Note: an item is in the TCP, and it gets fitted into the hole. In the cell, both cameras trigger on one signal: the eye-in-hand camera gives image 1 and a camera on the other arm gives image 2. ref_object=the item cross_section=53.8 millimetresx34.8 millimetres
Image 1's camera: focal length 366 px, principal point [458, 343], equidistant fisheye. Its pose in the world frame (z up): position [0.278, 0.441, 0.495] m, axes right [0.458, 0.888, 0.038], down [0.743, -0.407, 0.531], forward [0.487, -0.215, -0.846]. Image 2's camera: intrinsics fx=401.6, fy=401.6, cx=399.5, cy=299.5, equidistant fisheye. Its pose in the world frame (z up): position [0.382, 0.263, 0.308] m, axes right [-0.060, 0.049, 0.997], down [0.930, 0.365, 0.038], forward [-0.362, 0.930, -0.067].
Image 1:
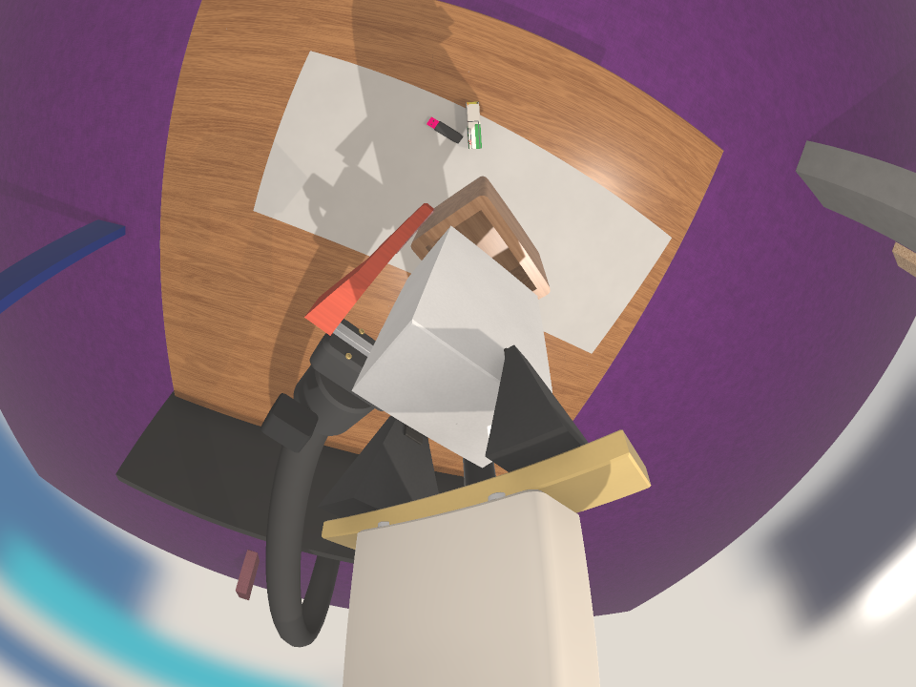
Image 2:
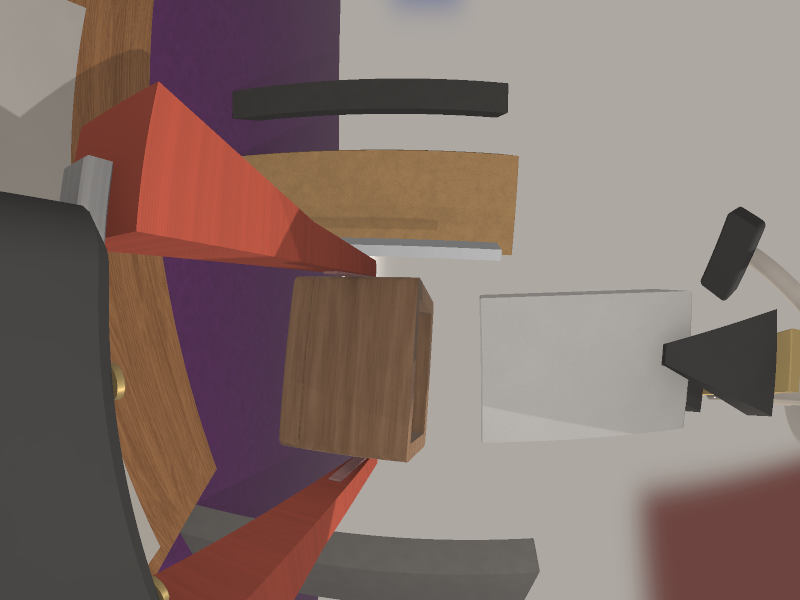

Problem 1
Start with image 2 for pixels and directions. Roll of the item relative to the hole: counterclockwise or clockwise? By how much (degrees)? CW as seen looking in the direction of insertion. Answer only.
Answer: Counterclockwise, 15°

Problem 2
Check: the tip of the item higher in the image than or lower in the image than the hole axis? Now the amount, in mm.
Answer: Higher, 4 mm

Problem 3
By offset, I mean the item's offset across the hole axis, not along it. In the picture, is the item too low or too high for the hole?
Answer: It's too high in the picture.

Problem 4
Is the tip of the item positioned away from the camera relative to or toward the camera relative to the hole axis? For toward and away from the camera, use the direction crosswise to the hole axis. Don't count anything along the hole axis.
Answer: Toward

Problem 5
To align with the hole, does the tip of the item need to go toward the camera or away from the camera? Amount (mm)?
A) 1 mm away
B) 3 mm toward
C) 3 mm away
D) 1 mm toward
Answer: C

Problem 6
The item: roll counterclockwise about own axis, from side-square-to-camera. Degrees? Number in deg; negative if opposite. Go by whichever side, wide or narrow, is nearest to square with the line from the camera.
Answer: 12

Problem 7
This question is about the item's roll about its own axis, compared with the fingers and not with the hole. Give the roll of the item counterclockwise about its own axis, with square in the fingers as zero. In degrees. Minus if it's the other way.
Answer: 15

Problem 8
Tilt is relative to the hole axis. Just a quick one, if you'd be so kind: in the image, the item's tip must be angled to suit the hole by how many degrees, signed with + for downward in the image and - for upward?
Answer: -3°

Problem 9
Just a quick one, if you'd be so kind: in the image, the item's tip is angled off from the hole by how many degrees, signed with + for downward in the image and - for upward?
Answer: +3°
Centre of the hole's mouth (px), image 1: [482, 268]
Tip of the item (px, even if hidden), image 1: [472, 285]
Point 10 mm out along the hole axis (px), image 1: [482, 276]
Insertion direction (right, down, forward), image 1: [0.06, -0.61, 0.79]
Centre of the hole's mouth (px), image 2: [422, 371]
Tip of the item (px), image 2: [480, 363]
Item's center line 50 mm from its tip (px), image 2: [601, 358]
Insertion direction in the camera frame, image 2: [-0.98, -0.02, 0.21]
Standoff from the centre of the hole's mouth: 24 mm
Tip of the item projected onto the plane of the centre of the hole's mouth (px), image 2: [422, 361]
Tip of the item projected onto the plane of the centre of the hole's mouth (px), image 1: [474, 264]
